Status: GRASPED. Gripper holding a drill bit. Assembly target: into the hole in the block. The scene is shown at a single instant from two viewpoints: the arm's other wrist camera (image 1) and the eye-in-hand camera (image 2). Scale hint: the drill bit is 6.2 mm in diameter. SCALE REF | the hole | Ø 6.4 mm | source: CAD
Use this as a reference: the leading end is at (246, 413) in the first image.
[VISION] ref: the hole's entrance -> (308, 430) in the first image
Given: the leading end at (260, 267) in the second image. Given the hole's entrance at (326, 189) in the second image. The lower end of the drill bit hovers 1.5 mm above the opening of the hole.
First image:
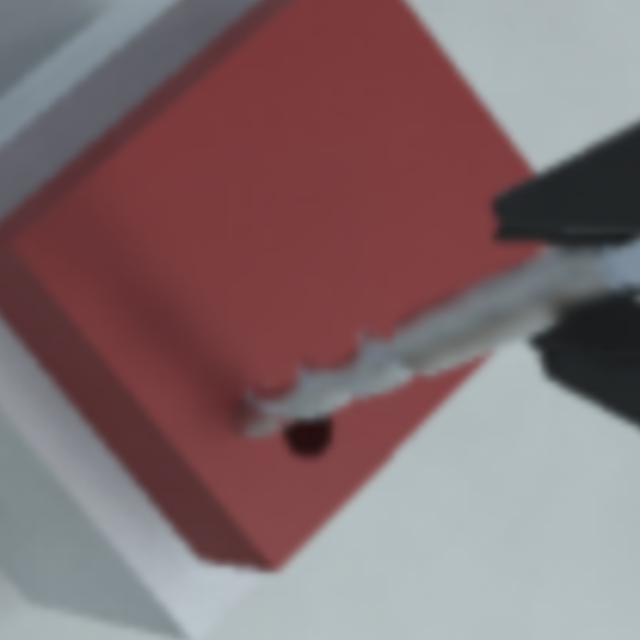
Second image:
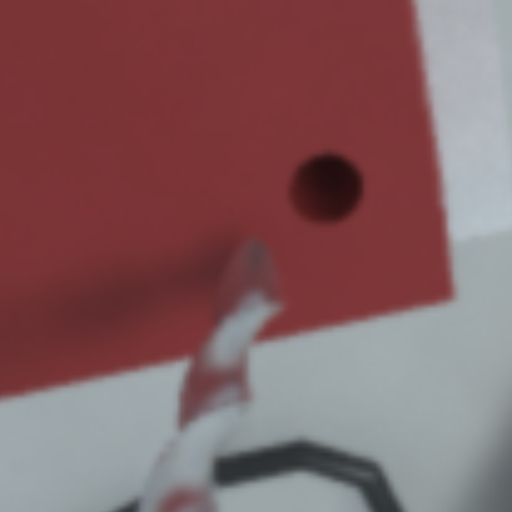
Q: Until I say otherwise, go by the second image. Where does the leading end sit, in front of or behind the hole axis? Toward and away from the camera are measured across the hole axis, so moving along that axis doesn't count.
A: Behind
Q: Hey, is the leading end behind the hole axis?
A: Yes
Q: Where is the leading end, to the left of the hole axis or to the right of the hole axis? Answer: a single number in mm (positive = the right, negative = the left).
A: -5.6
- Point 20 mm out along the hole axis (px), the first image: (390, 429)
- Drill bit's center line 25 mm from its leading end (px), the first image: (331, 378)
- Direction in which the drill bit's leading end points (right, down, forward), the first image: [-0.36, 0.27, 0.89]
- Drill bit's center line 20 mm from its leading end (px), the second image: (219, 389)
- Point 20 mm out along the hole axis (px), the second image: (326, 310)
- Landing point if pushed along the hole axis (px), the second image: (261, 259)
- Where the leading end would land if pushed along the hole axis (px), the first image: (241, 413)
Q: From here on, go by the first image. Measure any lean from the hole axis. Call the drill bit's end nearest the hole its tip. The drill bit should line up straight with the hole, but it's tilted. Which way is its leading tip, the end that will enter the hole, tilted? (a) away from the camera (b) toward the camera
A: a
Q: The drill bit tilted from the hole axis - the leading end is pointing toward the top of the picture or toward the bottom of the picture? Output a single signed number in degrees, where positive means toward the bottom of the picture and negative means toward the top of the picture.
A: 7
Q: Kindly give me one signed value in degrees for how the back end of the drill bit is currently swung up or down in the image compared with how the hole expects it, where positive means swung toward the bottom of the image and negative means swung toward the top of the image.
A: -7°
